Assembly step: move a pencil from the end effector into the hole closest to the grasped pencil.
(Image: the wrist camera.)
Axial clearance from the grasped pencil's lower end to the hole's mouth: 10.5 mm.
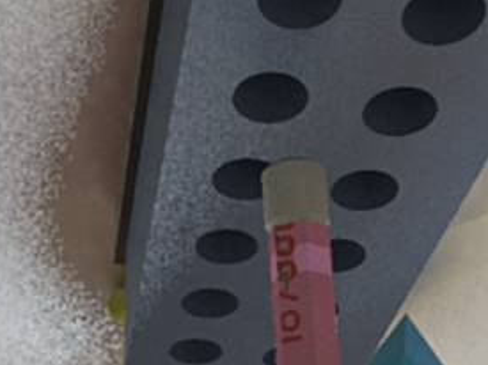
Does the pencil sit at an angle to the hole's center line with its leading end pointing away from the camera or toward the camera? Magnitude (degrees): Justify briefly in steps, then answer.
Leading end at (292, 167)
20 mm back along its center line: (303, 305)
If it were straight, that would be at (297, 292)
The difference has a component of 16.4 px away from the camera
At about 3.82 px/mm, that's 16.4 / 3.82 = 4.3 mm
Its back end leans asin(4.3 / 20) = 12° that way, so its leading end points toward the camera
So: Toward, 12 degrees
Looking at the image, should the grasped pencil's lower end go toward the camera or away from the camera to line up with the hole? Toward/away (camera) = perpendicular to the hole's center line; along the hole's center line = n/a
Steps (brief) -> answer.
Leading end at (292, 167), hole at (270, 98)
Gap along the axis ≈ 10.5 mm
Pushed straight in, it lands at (290, 105)
Its miss has a component of 7.6 px away from the camera
Scale that way ≈ 4.75 px/mm
Offset = 7.6 / 4.75 = 1.6 mm
So: Toward
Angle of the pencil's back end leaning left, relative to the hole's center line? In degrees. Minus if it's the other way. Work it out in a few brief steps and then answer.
Leading end at (292, 167)
20 mm back along its center line: (303, 305)
If it were straight, that would be at (297, 292)
The difference has a component of 6.1 px right
At about 7.42 px/mm, that's 6.1 / 7.42 = 0.8 mm
Its back end leans asin(0.8 / 20) = 2° that way, so its leading end points left
So: -2
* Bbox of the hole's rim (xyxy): [231, 71, 308, 123]
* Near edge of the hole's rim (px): (269, 71)
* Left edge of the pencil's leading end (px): (268, 169)
